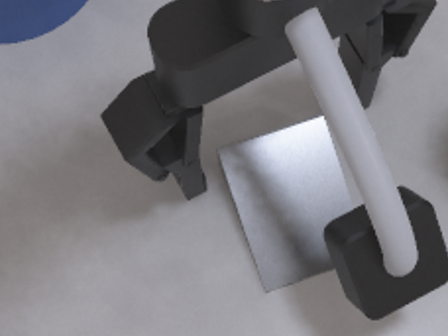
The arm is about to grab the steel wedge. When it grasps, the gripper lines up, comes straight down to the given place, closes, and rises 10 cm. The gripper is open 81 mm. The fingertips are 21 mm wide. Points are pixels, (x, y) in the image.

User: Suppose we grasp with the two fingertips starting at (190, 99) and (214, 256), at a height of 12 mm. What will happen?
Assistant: A finger catches its edge, and pushes it aside.
